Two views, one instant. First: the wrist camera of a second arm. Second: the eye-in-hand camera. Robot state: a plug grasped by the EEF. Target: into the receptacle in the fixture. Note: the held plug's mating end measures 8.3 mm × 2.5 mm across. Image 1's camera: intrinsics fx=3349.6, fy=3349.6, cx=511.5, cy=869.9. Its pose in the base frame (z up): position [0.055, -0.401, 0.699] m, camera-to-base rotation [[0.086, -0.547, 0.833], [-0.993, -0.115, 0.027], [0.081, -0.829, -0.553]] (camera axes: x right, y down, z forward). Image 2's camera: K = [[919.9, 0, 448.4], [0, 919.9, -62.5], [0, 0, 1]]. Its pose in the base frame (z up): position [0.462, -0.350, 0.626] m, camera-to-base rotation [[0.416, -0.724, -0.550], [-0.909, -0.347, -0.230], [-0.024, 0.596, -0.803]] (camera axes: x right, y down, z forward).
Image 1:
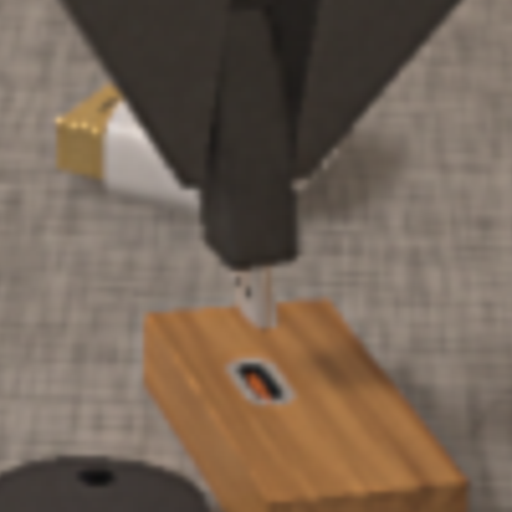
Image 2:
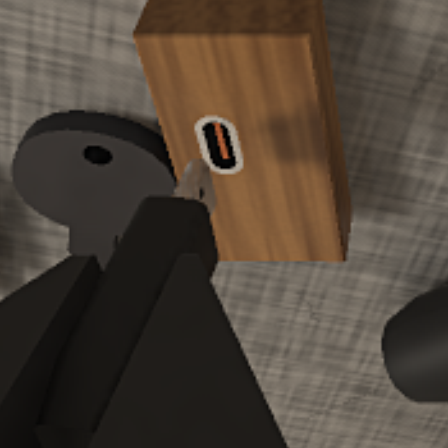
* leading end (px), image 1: (257, 315)
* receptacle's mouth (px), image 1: (260, 382)
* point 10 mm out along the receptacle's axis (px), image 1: (264, 292)
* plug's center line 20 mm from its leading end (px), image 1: (240, 126)
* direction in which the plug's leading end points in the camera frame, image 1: [0.05, 0.85, 0.52]
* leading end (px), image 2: (203, 182)
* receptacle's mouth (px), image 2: (219, 145)
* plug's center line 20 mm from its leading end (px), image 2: (134, 329)
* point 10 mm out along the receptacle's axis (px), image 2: (200, 211)
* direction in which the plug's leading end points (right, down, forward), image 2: [0.13, -0.53, 0.84]
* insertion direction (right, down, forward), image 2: [0.02, -0.60, 0.80]
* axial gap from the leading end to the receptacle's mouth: 6.8 mm
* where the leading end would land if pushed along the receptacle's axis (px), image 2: (216, 138)
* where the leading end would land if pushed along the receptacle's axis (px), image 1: (255, 376)

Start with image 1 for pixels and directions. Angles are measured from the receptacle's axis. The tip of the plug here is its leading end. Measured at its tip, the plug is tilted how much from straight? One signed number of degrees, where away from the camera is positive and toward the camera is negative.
-3°

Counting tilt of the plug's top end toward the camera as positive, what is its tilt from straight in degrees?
-3°

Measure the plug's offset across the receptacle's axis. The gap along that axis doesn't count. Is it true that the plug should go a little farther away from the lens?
No

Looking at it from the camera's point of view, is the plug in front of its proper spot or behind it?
behind
